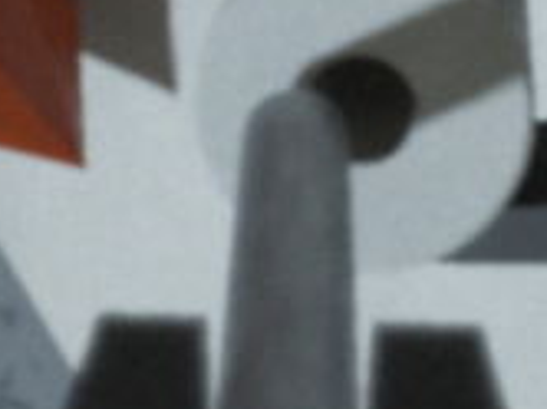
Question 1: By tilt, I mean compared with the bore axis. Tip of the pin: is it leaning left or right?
Left.
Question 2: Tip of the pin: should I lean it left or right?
Right.
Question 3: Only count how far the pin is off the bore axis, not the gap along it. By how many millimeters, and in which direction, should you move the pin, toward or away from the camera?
1.8 mm toward the camera
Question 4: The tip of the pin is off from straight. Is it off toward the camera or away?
toward
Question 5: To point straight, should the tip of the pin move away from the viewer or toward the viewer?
away
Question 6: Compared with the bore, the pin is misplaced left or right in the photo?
Left
